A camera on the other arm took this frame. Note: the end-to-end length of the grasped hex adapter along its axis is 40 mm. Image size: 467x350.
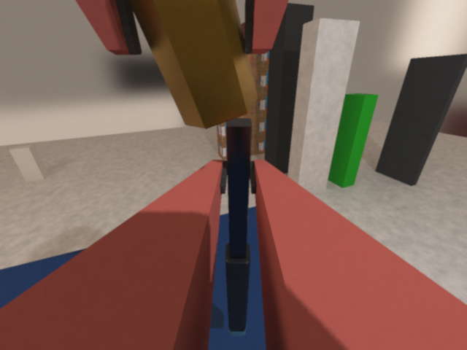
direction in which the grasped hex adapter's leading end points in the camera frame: [0.29, 0.79, 0.54]
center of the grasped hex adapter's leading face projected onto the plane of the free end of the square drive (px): [222, 136]
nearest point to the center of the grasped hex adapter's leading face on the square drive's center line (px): [239, 100]

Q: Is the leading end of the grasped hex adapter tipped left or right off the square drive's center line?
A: right

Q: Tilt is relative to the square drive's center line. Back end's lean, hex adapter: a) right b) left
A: b
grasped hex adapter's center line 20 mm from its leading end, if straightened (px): [218, 28]

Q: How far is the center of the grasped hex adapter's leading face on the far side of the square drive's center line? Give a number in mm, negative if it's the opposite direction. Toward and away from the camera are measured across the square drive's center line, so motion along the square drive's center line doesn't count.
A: -14.0

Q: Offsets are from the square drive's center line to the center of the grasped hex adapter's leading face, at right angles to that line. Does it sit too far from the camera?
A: No.
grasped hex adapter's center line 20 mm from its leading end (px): [194, 32]
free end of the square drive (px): [238, 122]

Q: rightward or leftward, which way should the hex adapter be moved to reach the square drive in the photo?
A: rightward

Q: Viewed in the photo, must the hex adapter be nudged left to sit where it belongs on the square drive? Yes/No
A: No
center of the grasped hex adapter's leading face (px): [221, 112]

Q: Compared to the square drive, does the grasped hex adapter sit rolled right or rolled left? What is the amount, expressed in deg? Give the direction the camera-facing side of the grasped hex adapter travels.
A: right, 11°
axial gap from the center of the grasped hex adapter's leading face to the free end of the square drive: 7.7 mm
